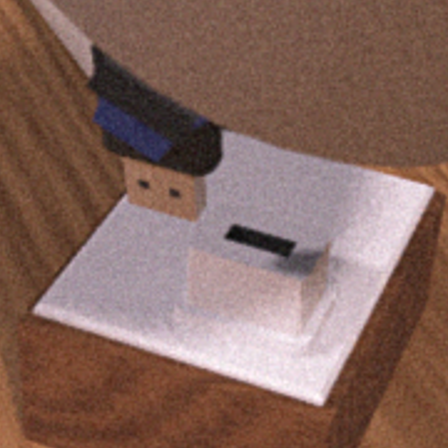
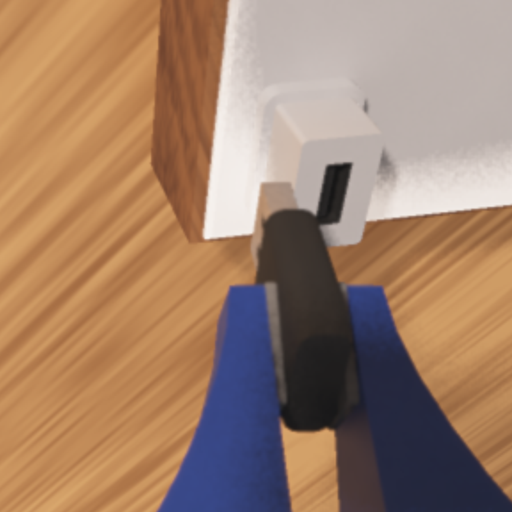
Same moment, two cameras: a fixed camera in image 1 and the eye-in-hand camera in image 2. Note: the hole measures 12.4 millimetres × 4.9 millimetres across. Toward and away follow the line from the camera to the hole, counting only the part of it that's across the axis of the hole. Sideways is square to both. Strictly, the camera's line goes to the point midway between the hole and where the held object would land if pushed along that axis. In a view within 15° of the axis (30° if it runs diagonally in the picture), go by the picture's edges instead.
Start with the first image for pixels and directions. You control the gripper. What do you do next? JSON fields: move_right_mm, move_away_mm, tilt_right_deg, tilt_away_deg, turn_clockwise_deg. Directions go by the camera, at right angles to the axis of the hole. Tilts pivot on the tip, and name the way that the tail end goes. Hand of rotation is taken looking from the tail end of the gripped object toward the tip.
{"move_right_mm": 15.8, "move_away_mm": 14.3, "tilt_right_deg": 4, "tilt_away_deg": 10, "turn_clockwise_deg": 0}
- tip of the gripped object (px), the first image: (167, 204)
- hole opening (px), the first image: (260, 240)
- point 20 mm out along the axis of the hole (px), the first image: (267, 146)
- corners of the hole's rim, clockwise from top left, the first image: (233, 223), (297, 242), (288, 258), (222, 238)
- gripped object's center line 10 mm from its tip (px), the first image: (163, 159)
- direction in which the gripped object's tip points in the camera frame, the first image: [0.02, 0.63, 0.78]
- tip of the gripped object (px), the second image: (269, 215)
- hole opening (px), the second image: (333, 194)
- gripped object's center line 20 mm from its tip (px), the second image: (292, 298)
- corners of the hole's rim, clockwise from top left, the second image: (326, 164), (353, 161), (339, 223), (313, 226)
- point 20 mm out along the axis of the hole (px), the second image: (381, 262)
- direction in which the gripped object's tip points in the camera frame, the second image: [0.00, -0.67, 0.74]
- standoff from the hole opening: 17.7 mm
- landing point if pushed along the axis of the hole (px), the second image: (233, 156)
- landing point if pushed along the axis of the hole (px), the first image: (165, 288)
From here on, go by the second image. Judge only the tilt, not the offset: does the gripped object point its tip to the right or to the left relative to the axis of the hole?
right
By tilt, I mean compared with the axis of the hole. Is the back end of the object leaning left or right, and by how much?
Left, 9°
